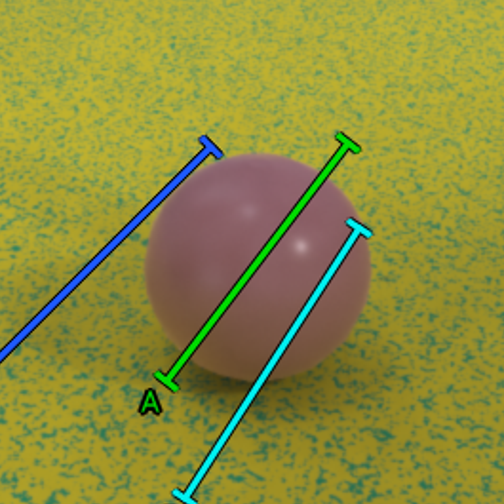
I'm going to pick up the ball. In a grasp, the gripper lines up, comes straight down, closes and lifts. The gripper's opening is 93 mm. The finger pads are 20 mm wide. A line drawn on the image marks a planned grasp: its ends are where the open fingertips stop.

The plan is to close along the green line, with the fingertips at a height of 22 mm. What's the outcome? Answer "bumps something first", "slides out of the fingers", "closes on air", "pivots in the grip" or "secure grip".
secure grip
